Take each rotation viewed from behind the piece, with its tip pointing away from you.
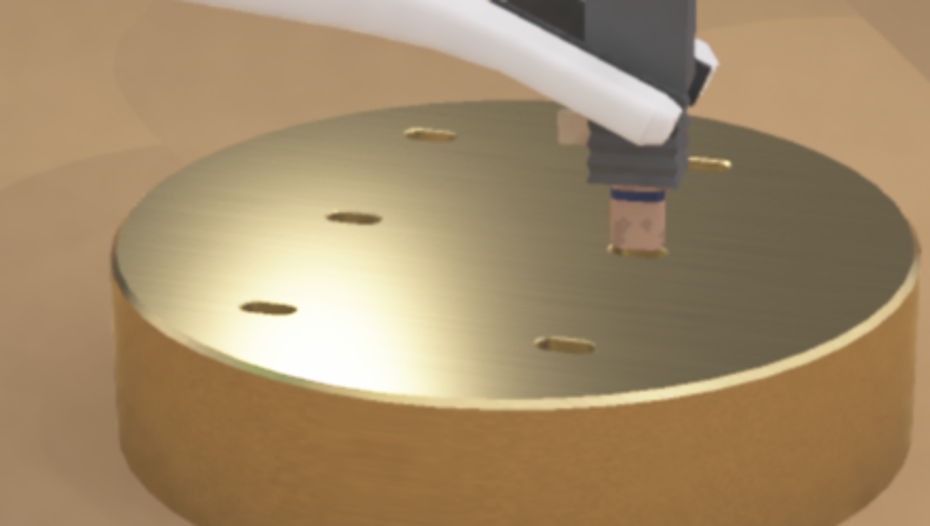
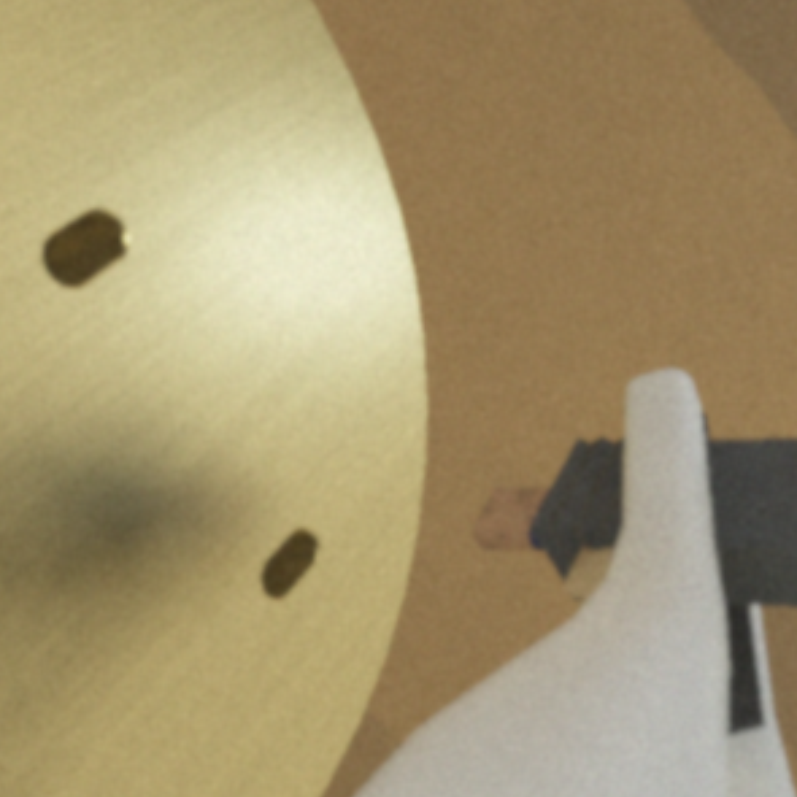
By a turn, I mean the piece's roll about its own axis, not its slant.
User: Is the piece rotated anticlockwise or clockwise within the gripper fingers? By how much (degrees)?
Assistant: anticlockwise, 7.0°
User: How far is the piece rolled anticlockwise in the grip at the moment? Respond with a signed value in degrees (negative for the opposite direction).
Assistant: 7.0
